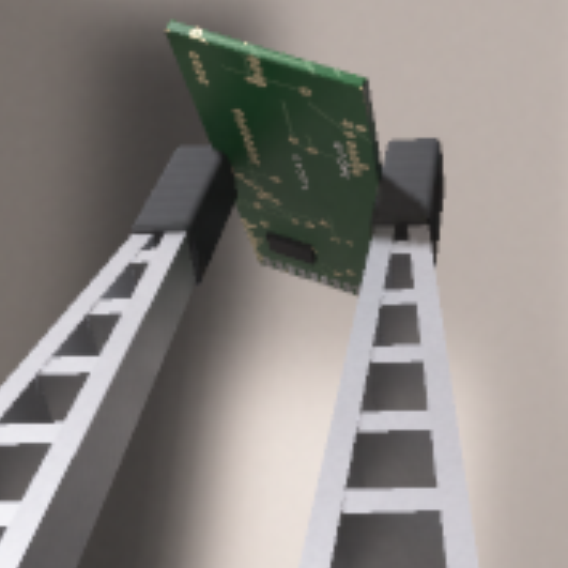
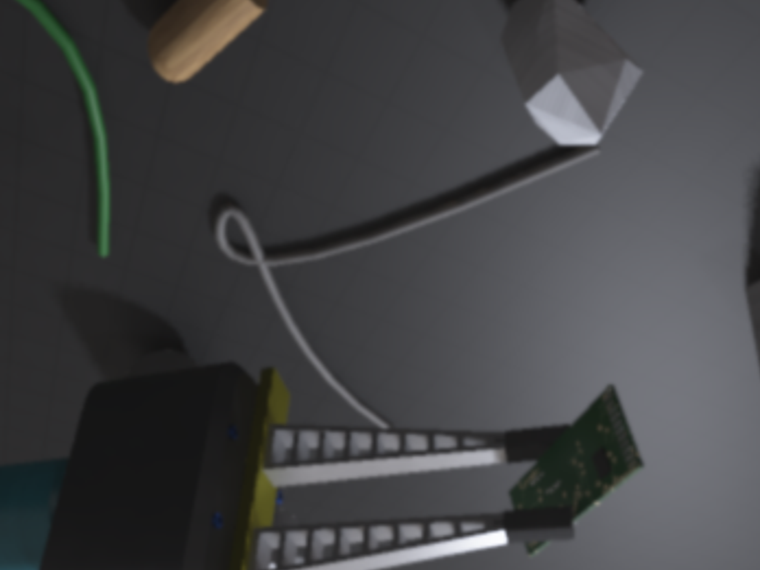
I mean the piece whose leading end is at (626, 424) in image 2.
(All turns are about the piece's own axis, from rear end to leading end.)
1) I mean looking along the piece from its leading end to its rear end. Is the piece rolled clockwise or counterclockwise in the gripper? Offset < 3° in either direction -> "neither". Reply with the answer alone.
Counterclockwise
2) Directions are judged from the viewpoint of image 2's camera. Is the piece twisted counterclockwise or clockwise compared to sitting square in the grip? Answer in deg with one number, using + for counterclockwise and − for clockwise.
+19.3
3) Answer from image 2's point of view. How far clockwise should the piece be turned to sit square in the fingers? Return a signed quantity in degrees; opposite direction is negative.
+19.3
